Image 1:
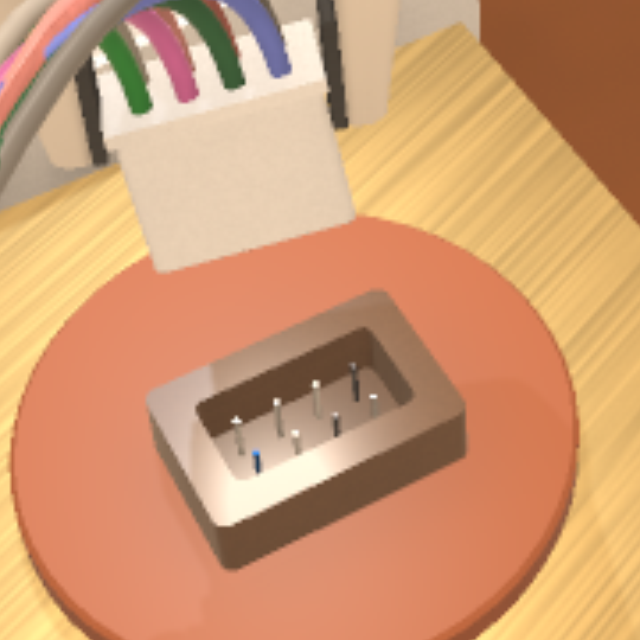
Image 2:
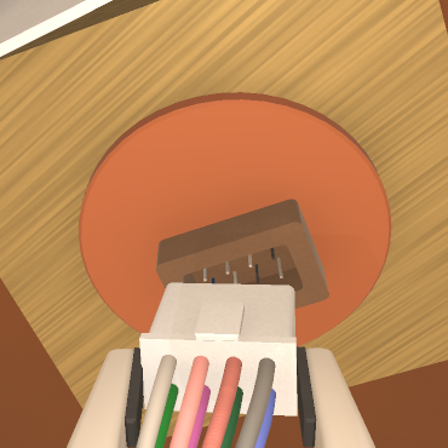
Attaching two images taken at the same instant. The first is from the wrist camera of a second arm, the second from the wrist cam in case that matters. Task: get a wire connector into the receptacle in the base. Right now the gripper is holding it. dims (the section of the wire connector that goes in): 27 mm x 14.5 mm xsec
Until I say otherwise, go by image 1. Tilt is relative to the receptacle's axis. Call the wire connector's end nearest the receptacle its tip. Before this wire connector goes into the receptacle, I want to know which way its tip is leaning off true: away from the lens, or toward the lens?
Toward the lens

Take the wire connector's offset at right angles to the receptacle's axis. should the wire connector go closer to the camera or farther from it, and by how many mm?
closer to the camera, 11.7 mm

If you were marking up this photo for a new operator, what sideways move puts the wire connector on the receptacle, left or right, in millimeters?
Right, 3.9 mm

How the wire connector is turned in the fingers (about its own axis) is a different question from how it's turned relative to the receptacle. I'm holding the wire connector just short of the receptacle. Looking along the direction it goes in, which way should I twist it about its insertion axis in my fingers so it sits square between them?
Clockwise

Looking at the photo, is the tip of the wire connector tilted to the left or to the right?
To the right.

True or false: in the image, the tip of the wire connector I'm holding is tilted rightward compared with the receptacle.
True

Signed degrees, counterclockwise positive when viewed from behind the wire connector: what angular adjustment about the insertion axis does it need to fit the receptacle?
+18
